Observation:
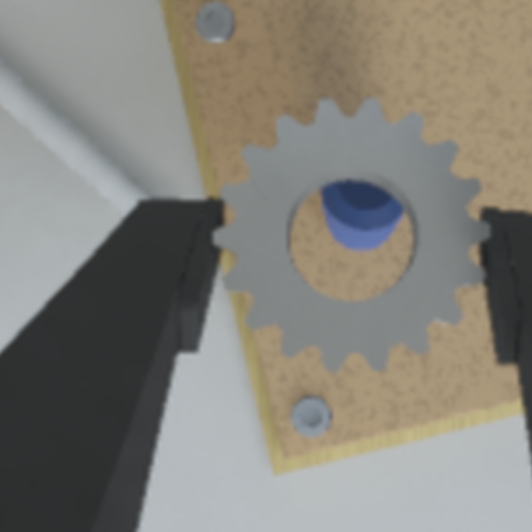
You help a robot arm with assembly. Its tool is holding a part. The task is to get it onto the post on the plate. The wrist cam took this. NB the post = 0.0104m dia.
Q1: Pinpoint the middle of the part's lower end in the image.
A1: [351, 240]
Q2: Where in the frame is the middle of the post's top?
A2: [367, 180]
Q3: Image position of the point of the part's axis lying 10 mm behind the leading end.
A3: [352, 235]
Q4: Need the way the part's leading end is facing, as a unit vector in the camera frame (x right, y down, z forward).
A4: [0.01, 0.09, 1.00]
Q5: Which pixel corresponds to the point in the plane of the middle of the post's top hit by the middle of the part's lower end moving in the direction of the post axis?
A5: [351, 242]
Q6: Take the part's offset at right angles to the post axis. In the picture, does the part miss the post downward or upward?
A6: It misses downward in the picture.
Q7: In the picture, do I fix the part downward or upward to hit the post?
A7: Fix it upward in the picture.
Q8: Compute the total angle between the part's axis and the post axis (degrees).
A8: 0.2
